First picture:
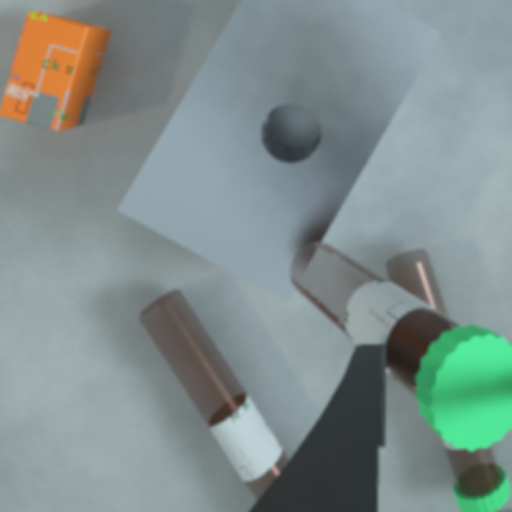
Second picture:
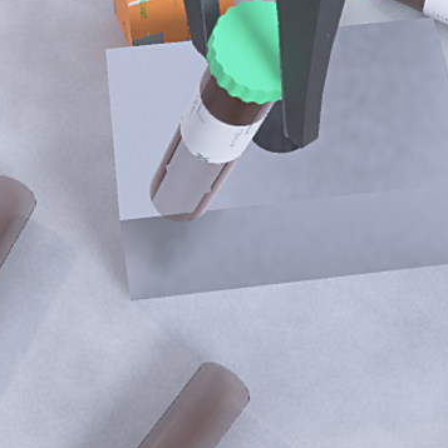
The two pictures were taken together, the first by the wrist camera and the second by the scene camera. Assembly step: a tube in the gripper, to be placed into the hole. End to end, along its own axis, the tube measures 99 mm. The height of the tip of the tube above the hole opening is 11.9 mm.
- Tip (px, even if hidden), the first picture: [315, 268]
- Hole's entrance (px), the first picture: [291, 133]
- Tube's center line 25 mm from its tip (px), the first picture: [343, 289]
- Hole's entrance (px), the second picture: [280, 125]
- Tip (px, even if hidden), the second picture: [179, 193]
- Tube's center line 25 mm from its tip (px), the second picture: [197, 162]
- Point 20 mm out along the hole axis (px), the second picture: [281, 84]
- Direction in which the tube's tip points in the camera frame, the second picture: [-0.23, 0.40, 0.88]
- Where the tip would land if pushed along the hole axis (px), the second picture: [181, 216]
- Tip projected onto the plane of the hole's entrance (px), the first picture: [315, 258]

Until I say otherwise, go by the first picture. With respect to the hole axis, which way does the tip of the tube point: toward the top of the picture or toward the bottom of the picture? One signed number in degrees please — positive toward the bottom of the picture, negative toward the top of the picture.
1.4

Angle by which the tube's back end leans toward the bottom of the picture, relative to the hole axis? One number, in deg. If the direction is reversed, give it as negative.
-1.4

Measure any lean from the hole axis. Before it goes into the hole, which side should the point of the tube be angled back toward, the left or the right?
It should be angled back toward the right.

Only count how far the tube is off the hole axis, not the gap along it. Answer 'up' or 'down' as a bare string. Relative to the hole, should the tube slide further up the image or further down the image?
up
